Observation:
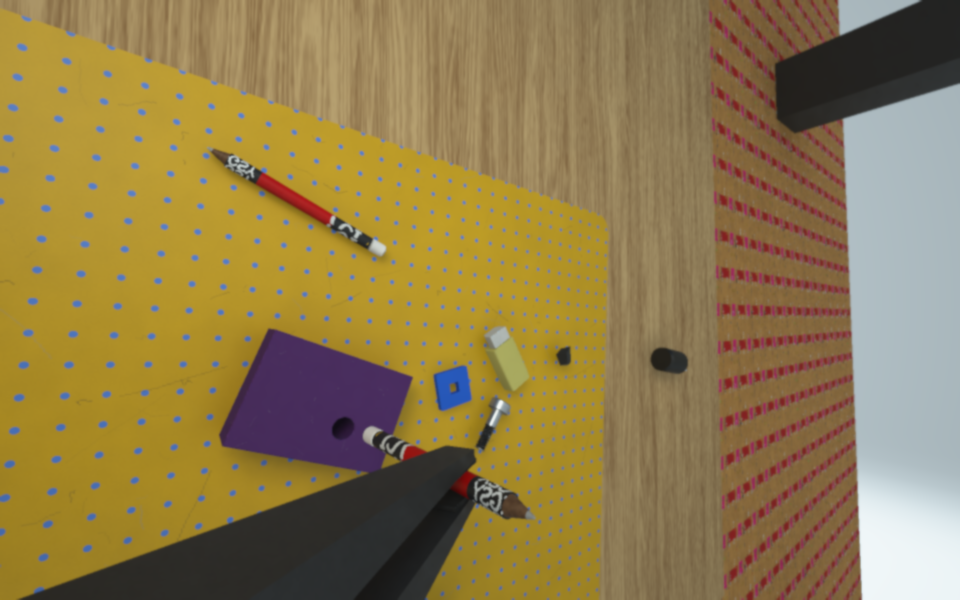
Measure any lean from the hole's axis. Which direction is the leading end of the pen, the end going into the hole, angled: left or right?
left
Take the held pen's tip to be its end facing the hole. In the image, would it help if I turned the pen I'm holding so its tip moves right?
Yes
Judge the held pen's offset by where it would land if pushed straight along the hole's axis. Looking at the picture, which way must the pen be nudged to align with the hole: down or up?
Down
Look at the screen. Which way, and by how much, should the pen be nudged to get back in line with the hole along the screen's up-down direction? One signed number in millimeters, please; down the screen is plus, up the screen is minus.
+4.2 mm
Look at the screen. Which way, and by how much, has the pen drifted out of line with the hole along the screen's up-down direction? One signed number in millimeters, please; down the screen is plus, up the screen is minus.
-4.2 mm
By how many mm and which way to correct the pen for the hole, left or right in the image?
1.9 mm left
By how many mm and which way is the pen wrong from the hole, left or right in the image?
1.9 mm right
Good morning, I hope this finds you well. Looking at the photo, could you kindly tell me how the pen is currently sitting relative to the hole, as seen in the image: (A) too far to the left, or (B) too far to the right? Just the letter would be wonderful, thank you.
B
